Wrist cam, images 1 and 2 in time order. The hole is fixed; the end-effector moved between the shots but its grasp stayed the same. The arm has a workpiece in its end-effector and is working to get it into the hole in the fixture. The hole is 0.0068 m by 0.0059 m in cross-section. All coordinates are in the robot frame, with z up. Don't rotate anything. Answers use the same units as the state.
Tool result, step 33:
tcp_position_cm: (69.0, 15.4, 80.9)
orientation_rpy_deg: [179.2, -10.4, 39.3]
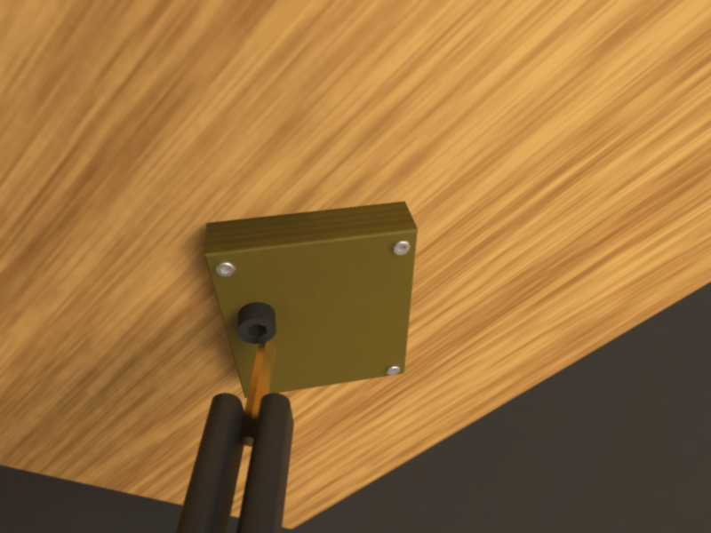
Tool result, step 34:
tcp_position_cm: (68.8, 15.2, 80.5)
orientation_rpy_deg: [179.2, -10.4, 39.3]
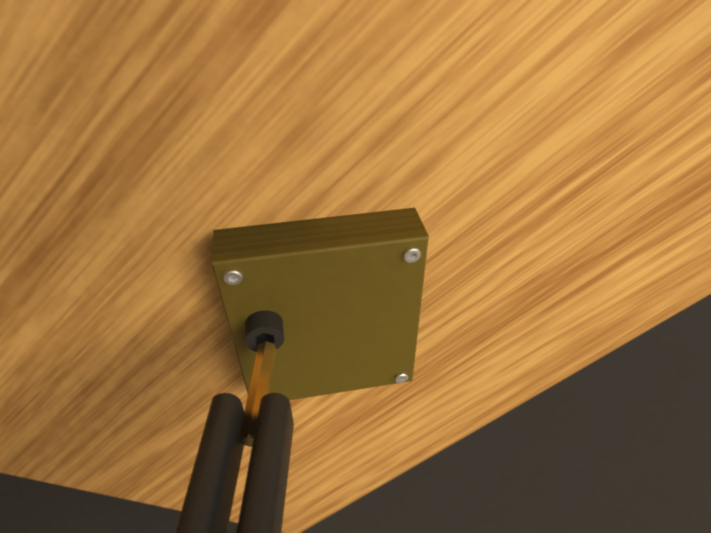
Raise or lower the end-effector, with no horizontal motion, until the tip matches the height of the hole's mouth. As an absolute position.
(68.8, 15.2, 80.4)
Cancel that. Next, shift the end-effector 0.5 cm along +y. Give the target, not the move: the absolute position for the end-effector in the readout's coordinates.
(68.8, 15.7, 80.5)
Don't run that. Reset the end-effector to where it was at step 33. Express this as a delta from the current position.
(0.2, 0.2, 0.4)
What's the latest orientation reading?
[179.2, -10.4, 39.3]
